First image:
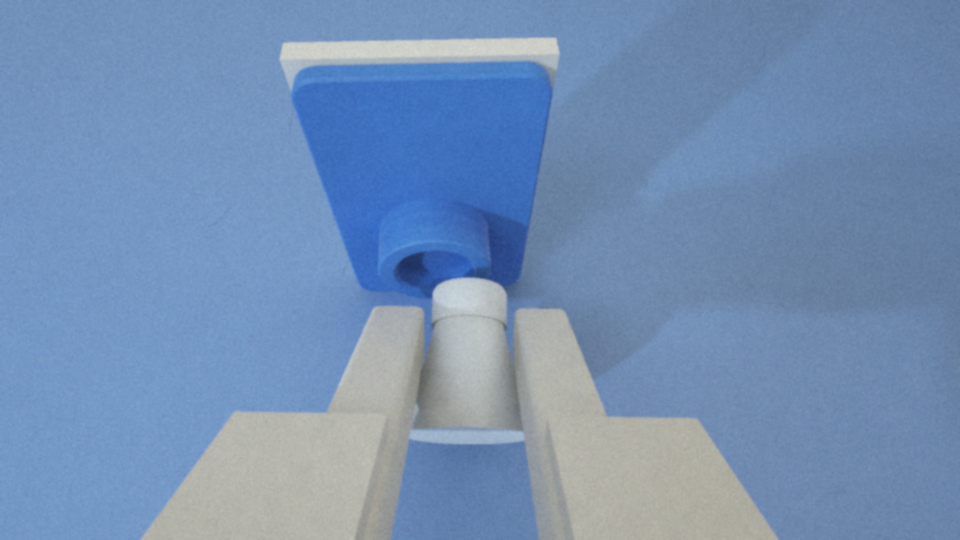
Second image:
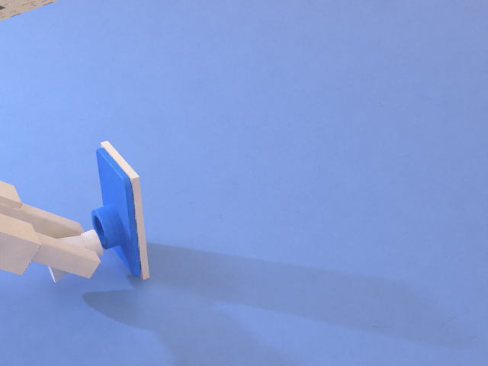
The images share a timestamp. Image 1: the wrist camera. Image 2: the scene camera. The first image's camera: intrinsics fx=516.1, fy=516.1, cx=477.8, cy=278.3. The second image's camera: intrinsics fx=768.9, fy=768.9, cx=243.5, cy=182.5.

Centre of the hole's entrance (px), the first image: [435, 273]
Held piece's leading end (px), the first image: [469, 292]
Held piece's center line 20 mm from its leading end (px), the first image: [468, 371]
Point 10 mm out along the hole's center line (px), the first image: [435, 309]
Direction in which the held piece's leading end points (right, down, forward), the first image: [0.01, -0.91, 0.41]
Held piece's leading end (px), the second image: [98, 242]
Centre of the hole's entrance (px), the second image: [99, 229]
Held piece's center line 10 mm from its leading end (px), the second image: [84, 247]
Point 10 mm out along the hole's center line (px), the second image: [84, 234]
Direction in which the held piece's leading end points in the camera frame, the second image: [0.89, -0.34, 0.31]
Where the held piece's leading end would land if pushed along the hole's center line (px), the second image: [104, 240]
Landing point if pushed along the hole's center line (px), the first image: [468, 278]
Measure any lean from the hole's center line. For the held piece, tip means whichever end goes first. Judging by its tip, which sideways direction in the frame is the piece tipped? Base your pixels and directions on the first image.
Right
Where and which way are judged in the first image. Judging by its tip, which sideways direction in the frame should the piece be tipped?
Left
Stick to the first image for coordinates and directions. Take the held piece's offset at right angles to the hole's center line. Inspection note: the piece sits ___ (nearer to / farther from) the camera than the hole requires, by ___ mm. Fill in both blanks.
Farther from, 3.0 mm
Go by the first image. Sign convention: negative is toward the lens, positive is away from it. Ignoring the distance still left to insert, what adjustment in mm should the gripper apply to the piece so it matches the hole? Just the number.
-3.0
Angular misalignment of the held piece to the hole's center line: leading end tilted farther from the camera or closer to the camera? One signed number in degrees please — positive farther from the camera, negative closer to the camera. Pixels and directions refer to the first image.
-6
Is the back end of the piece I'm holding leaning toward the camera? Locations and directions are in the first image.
No.
